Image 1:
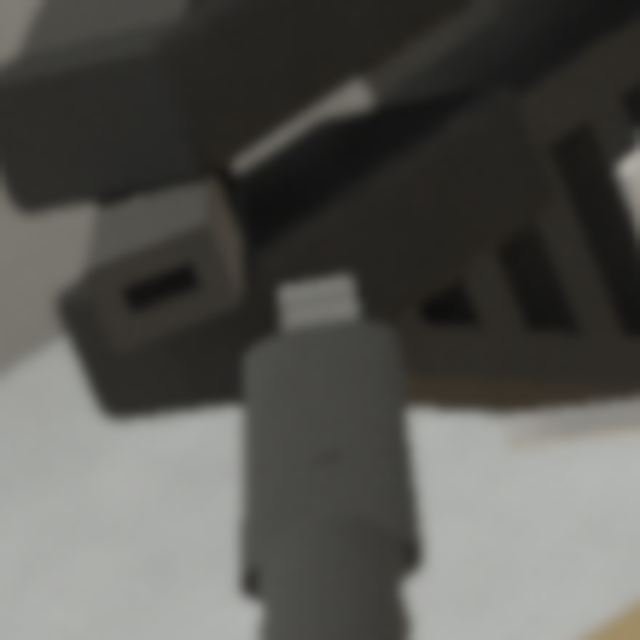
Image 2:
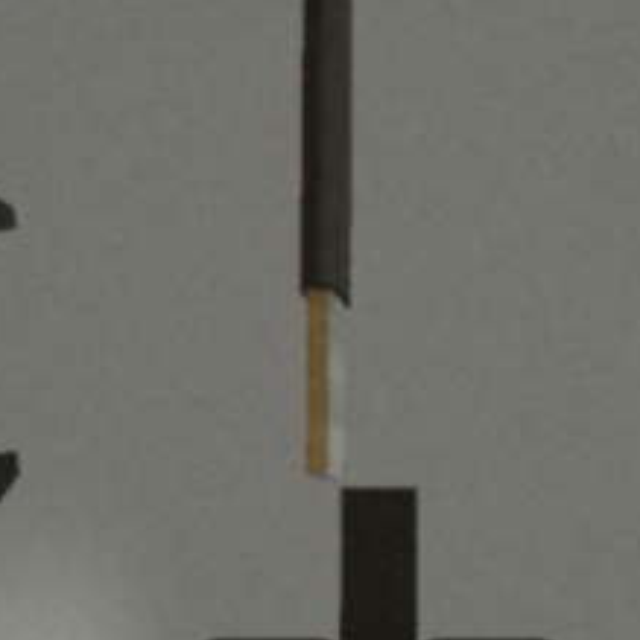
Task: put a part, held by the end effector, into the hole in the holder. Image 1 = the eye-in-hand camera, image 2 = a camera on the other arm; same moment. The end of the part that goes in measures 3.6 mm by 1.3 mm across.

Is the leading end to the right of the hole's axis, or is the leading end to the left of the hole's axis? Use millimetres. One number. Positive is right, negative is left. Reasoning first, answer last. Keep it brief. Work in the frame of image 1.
Leading end at [318, 292], hole at [161, 288]
Gap along the axis ≈ 0.1 mm
Pushed straight in, it lands at [318, 292]
Its miss has a component of 156.6 px right
Scale that way ≈ 19.94 px/mm
Offset = 156.6 / 19.94 = 7.9 mm
Answer: +7.9

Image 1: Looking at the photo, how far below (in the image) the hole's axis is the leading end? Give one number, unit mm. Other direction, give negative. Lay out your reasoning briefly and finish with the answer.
Leading end at [318, 292], hole at [161, 288]
Gap along the axis ≈ 0.1 mm
Pushed straight in, it lands at [318, 292]
Its miss has a component of 3.1 px toward the bottom of the picture
Scale that way ≈ 19.34 px/mm
Offset = 3.1 / 19.34 = 0.2 mm
Answer: +0.2

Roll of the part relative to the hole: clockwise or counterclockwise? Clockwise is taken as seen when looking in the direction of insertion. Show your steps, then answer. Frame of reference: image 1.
Across its leading end, its midline runs from [282, 299] to [353, 286]
Matched to the hole, that would run from [284, 306] to [351, 279]
So it's rolled about 12° clockwise
Answer: clockwise
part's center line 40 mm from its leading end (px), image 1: [330, 546]
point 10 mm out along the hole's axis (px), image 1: [155, 341]
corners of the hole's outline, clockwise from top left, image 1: [120, 288], [191, 260], [202, 288], [132, 315]
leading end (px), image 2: [324, 476]
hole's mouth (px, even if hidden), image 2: [379, 493]
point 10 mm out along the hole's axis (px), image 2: [379, 334]
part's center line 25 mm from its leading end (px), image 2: [327, 65]
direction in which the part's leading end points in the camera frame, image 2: [0.00, 0.98, -0.20]
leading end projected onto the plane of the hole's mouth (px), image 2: [324, 479]

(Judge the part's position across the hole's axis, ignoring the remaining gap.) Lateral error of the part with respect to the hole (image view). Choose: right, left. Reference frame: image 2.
Left

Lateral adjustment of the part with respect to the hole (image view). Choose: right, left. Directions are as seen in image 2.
Right
